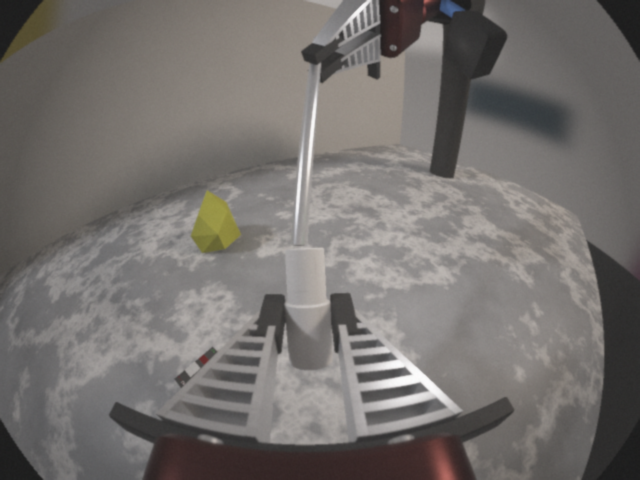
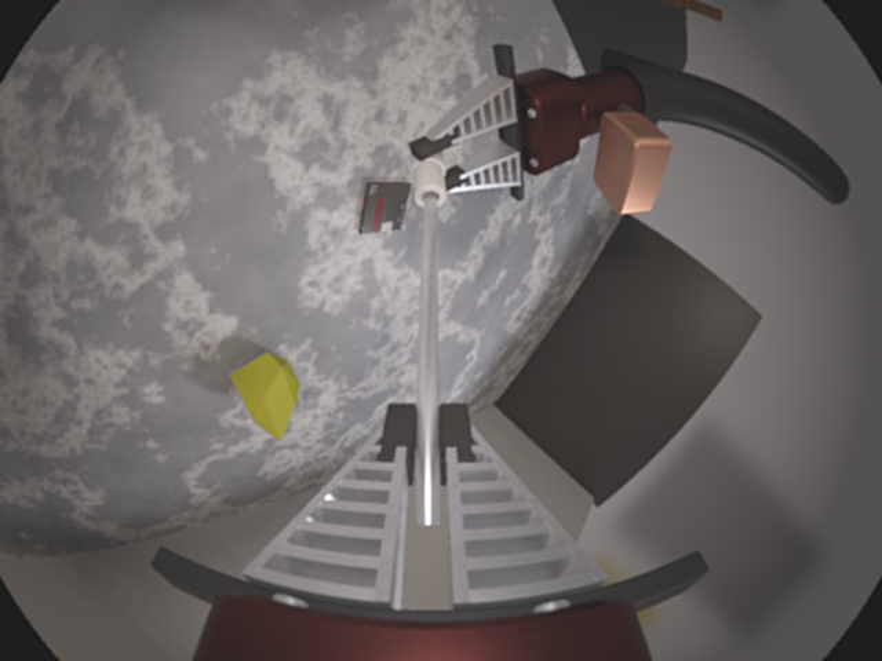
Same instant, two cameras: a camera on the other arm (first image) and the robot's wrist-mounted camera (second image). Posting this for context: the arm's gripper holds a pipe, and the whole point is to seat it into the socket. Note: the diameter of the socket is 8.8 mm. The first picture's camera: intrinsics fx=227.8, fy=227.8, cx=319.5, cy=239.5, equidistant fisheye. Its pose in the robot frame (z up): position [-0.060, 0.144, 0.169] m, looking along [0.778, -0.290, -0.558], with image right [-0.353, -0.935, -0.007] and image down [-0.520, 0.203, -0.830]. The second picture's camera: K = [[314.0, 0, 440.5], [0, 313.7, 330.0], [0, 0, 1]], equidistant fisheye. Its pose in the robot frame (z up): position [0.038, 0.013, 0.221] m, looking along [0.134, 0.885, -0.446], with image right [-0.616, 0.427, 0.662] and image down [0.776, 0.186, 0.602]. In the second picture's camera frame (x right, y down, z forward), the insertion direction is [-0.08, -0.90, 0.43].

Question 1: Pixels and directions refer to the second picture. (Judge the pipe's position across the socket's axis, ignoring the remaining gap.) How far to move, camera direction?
2.2 mm toward the camera.
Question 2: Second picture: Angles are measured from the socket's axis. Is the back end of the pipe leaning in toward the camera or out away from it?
toward
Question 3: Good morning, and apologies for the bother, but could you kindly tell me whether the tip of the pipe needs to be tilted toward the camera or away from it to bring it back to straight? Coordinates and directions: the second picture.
Toward
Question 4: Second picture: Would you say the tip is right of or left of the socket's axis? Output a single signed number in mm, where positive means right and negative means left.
-0.2
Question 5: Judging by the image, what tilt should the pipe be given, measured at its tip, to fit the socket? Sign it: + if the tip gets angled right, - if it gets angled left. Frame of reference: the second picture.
-4°
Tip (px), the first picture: (299, 245)
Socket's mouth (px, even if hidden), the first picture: (304, 248)
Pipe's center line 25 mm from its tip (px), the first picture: (303, 186)
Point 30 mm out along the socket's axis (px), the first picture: (301, 176)
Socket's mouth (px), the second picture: (430, 197)
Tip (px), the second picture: (430, 202)
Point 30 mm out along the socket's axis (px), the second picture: (434, 243)
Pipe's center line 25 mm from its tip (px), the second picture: (430, 236)
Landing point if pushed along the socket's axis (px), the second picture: (430, 201)
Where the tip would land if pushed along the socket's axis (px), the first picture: (299, 249)
